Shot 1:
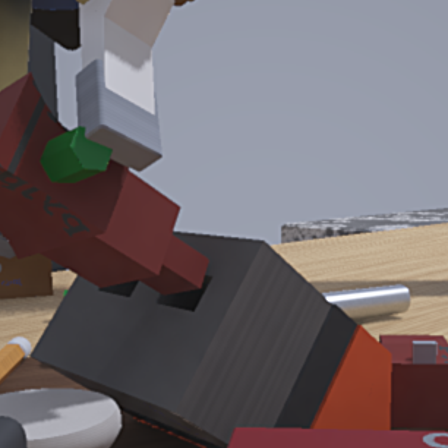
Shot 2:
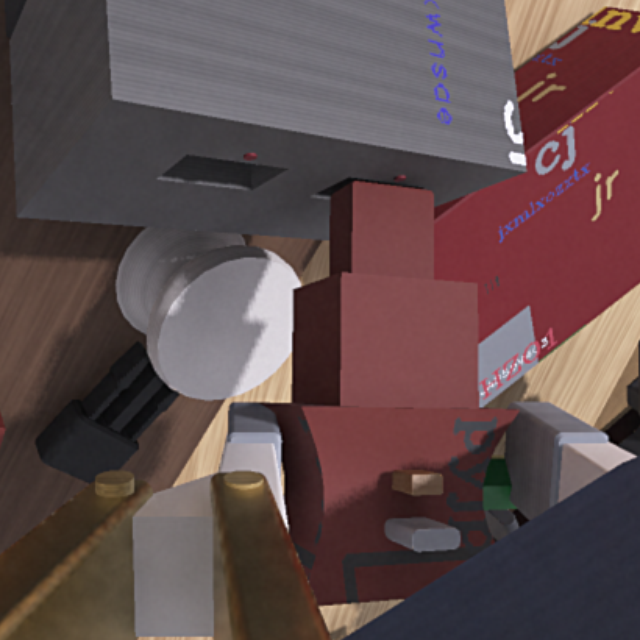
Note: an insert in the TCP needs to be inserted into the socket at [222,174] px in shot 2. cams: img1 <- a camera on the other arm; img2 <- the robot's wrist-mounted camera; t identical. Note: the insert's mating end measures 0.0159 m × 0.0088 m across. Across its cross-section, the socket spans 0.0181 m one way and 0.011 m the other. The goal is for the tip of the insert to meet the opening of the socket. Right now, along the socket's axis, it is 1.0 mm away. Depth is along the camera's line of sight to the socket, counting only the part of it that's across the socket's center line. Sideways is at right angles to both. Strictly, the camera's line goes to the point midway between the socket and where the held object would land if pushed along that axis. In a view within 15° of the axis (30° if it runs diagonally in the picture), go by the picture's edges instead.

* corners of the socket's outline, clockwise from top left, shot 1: (114, 260), (147, 265), (129, 297), (97, 290)
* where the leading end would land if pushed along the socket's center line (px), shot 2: (380, 186)
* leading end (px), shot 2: (381, 192)

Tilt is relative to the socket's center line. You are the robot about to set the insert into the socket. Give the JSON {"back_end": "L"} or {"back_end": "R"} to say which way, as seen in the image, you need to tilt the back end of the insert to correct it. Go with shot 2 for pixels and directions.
{"back_end": "R"}

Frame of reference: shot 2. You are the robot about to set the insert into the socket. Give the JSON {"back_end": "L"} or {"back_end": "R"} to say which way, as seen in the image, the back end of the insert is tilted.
{"back_end": "L"}

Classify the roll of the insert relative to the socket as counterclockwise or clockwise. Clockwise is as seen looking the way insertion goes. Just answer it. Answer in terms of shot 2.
counterclockwise
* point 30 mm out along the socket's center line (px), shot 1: (45, 223)
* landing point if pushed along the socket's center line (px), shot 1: (189, 280)
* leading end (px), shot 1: (186, 278)
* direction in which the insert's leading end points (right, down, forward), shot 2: [0.02, -1.00, 0.09]
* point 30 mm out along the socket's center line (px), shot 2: (236, 361)

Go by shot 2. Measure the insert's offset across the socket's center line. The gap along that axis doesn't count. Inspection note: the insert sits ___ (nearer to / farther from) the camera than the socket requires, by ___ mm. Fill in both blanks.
Farther from, 16.5 mm
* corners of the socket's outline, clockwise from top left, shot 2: (156, 179), (186, 154), (288, 168), (252, 190)

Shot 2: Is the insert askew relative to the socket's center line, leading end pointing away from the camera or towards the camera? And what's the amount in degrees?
0 degrees
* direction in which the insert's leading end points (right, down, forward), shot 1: [0.66, 0.44, 0.61]

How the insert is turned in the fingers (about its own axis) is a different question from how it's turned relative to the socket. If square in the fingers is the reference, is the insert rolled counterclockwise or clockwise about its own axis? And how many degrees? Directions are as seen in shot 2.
17 degrees clockwise
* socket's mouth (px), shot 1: (121, 278)
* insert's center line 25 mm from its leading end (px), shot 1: (115, 233)
